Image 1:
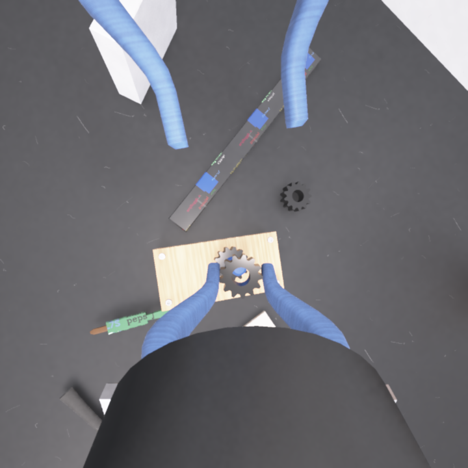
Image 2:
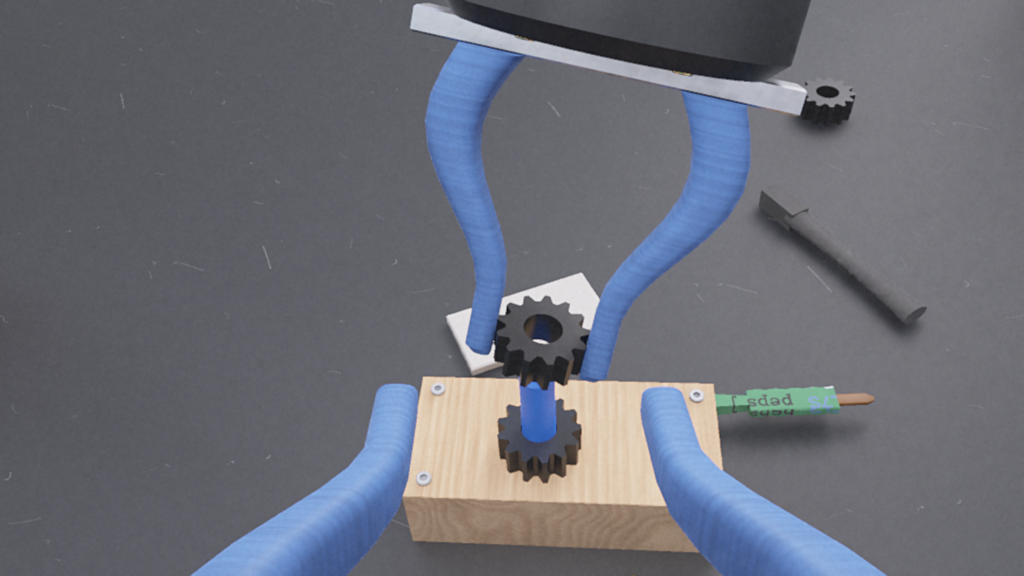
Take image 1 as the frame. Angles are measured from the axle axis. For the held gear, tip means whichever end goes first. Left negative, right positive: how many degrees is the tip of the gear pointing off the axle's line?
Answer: 9°
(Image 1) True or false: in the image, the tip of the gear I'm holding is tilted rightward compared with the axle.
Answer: True
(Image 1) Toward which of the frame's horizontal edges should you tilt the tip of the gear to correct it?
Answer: Toward the bottom edge
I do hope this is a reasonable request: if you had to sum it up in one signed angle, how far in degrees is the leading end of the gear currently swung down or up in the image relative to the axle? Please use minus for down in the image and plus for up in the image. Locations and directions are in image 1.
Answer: +2°
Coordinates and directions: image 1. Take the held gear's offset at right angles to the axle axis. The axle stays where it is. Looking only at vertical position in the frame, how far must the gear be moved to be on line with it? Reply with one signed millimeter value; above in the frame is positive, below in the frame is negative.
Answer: +3.0 mm
